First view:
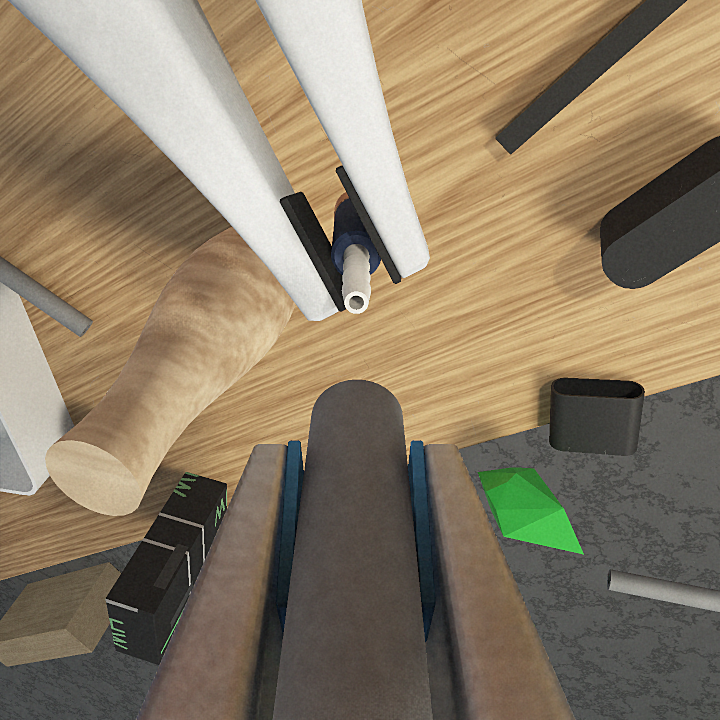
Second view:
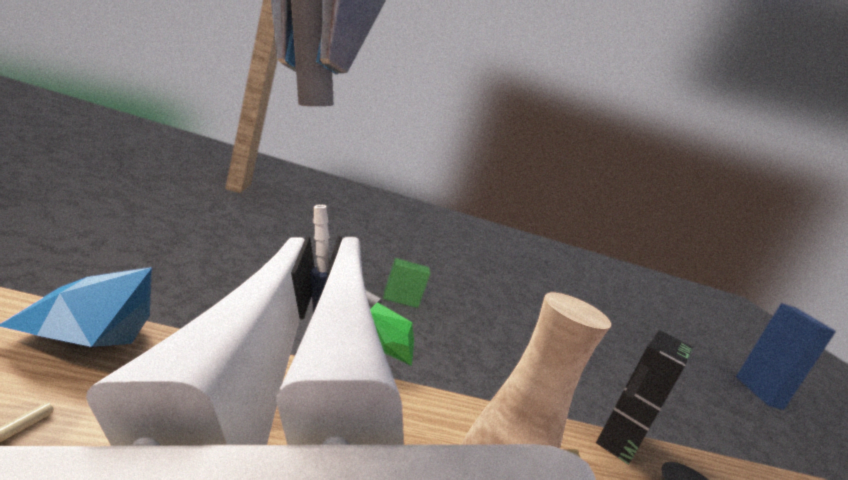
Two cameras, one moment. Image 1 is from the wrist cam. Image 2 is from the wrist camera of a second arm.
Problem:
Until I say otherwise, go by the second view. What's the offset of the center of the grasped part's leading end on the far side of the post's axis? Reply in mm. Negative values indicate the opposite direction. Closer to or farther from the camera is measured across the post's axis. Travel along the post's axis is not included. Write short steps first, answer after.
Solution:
The second view: leading end at [316, 105], post at [320, 206]
The first view: leading end at [357, 418], post at [356, 302]
Let g be the gap along the axis, d the offset away from the second view's camera, and s the offset to the right in the second view
s ≈ 0.7 mm
In the second view it looks 29.2 mm out along the axis: 0.97 g + 0.26 d = 29.2
In the first view it looks 0.0 mm across the axis (right is positive): 0.65 d - 0.76 s = 0.0
Solving: g = 29.9 mm, d = 0.8 mm
So: 0.8

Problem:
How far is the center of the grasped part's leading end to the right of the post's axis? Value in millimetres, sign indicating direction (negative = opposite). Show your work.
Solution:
Leading end at [316, 105], post at [320, 206]
Gap along the axis ≈ 30.0 mm
Pushed straight on, it lands at [322, 205]
Its miss has a component of 2.3 px right
Scale that way ≈ 3.32 px/mm
Offset = 2.3 / 3.32 = 0.7 mm
So: 0.7
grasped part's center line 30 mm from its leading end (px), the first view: [353, 646]
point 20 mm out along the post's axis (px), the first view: [356, 366]
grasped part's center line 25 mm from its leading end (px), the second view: [310, 9]
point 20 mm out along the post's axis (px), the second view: [316, 140]
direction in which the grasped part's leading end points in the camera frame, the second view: [-0.02, 0.94, 0.34]
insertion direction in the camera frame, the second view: [-0.01, 0.94, 0.33]
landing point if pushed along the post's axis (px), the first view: [356, 309]
